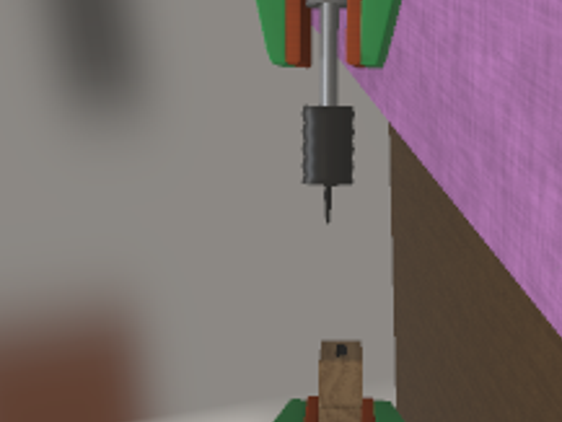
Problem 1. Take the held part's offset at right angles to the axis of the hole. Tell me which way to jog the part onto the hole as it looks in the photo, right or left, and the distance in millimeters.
Right, 3 millimeters
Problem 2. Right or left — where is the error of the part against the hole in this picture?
Left
